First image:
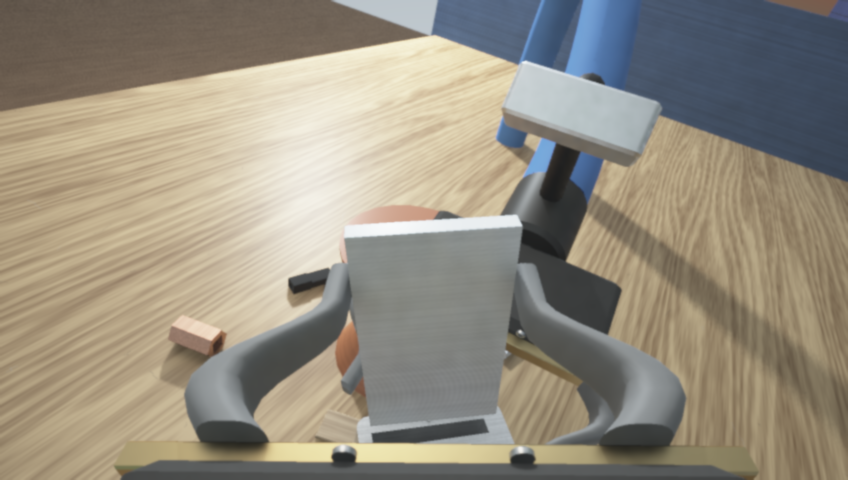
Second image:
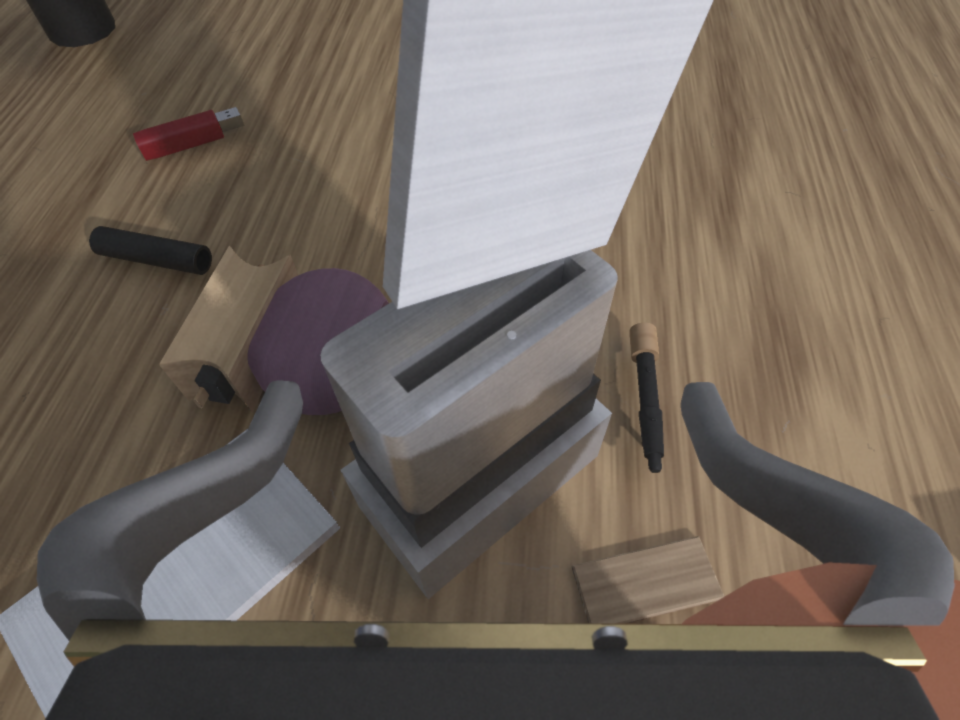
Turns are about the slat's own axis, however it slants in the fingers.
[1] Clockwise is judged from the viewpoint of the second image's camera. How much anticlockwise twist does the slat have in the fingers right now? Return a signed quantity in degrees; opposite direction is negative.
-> 6.7
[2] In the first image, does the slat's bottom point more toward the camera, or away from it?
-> away
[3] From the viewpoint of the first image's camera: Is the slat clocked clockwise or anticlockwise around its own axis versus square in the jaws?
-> anticlockwise
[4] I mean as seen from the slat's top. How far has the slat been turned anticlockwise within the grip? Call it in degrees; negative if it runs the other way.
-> 6.7
